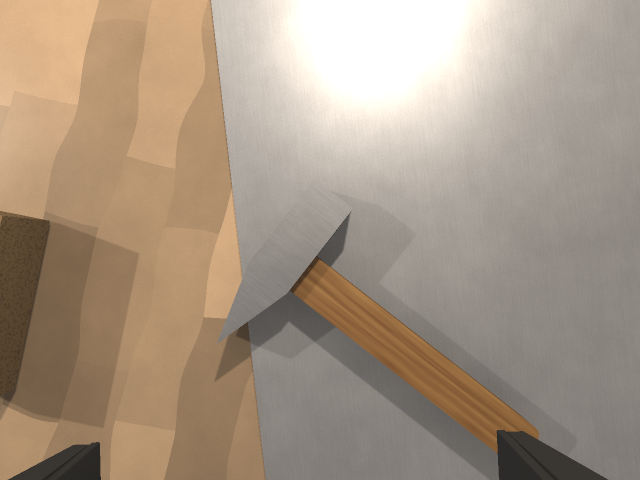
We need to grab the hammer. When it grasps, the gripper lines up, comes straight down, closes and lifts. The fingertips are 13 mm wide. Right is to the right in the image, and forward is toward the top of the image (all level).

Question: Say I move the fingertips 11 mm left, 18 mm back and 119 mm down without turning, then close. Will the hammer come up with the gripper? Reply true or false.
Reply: false
